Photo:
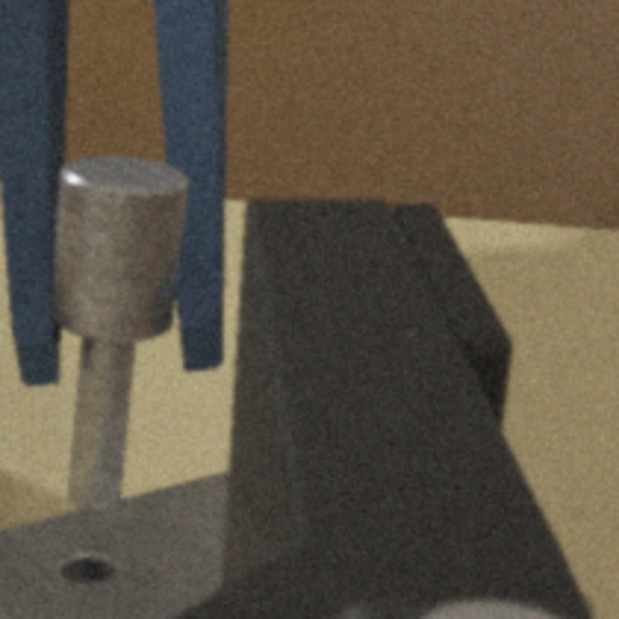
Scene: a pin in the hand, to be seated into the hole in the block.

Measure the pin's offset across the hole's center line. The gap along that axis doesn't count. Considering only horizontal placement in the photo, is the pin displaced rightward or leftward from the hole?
It's displaced rightward.
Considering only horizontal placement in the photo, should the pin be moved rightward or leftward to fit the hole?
It should be moved leftward.
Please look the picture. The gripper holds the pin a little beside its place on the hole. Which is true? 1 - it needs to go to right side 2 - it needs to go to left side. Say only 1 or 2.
2
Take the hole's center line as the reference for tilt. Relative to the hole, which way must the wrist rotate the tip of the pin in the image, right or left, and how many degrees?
Right, 6 degrees
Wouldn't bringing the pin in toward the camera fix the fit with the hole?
Yes
